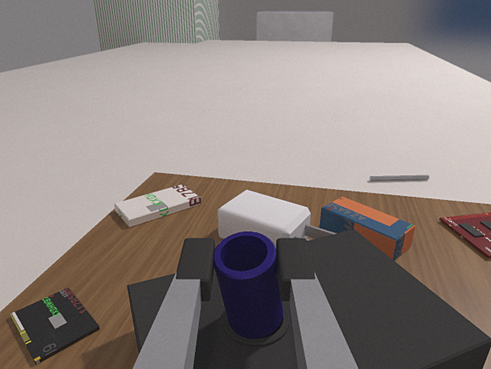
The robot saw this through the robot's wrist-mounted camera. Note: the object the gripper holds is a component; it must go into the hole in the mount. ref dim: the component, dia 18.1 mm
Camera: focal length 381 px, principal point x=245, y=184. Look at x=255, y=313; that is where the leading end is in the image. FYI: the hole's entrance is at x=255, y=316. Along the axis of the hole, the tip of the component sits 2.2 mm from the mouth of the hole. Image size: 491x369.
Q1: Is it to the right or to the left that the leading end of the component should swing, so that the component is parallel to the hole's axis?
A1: Left

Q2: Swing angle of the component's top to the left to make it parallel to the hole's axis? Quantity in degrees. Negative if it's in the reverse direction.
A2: -7

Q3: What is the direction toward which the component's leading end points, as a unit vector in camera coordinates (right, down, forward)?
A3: [0.13, 0.80, 0.59]

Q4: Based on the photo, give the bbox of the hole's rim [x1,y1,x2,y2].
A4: [227, 297, 283, 338]

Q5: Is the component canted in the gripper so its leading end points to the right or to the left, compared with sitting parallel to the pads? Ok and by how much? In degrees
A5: 7° right

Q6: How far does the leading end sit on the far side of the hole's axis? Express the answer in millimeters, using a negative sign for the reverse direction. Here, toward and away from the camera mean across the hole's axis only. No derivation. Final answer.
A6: -1

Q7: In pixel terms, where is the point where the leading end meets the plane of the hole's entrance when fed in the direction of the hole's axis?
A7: x=255, y=318

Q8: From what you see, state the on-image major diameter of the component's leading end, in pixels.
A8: 55

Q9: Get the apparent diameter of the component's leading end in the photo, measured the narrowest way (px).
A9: 48

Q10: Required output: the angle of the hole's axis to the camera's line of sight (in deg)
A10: 46

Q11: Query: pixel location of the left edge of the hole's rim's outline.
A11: x=227, y=315

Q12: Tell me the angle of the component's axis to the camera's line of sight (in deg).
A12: 35

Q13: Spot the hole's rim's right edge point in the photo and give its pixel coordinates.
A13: x=283, y=317

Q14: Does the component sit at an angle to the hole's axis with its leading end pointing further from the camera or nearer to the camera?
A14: Further
